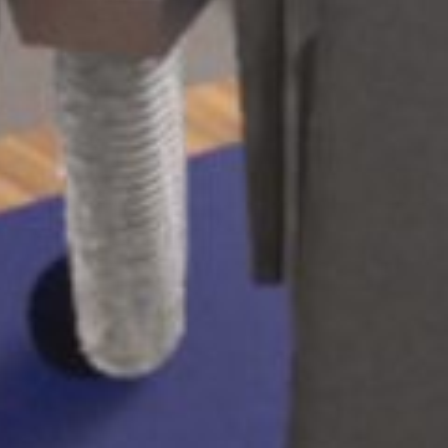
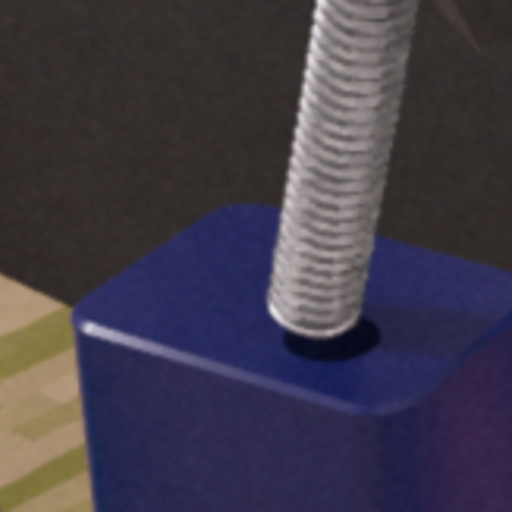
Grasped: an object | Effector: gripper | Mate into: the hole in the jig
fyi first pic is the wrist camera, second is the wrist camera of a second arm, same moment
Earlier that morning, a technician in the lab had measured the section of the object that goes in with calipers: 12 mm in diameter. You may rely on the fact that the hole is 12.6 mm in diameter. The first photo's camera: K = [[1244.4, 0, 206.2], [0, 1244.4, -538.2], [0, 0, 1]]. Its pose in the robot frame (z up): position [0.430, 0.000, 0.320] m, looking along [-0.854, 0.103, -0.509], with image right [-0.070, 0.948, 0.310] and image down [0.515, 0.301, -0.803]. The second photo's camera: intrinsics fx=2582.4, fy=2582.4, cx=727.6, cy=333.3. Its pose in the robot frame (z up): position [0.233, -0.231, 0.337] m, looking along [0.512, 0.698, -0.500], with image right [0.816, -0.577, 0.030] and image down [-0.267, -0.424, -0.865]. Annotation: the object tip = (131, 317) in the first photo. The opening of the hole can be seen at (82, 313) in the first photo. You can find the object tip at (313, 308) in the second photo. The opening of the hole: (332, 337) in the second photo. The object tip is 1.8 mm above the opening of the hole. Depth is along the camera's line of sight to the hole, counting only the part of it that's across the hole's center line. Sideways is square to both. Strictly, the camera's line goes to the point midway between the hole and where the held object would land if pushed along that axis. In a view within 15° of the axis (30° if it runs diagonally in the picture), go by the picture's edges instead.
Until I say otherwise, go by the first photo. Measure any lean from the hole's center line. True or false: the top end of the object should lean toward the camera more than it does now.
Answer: False
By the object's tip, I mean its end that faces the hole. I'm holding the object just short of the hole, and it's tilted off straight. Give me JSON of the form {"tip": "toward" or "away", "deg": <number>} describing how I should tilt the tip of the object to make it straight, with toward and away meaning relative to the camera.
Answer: {"tip": "toward", "deg": 9.9}
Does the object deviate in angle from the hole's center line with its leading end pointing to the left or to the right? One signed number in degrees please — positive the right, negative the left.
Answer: +14.5
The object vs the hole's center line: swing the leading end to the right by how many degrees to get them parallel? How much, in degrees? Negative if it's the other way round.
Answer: -14.5
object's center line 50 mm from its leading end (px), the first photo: (118, 63)
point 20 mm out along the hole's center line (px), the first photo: (132, 225)
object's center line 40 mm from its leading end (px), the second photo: (356, 67)
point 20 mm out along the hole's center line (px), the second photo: (325, 198)
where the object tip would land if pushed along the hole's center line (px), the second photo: (313, 319)
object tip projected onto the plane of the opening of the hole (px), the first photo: (126, 325)
